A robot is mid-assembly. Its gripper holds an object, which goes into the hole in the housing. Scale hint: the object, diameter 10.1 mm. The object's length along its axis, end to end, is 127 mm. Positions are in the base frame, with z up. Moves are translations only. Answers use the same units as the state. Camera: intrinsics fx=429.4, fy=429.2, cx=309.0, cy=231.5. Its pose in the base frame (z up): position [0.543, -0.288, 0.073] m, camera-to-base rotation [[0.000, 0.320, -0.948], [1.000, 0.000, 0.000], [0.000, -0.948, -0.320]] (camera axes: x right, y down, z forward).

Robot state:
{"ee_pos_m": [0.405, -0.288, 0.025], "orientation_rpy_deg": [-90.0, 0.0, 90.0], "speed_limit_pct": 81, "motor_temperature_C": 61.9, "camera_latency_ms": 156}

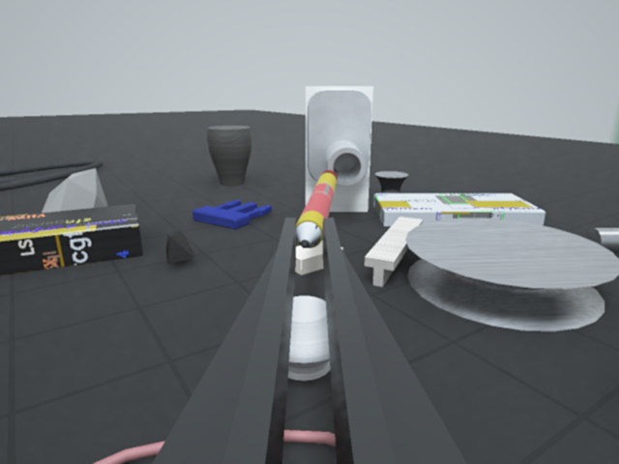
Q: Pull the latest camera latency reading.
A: 156 ms
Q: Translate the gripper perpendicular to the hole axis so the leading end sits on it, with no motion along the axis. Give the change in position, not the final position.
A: [0.000, 0.011, 0.006]
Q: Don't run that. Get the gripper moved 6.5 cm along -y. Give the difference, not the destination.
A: [0.000, -0.065, 0.000]
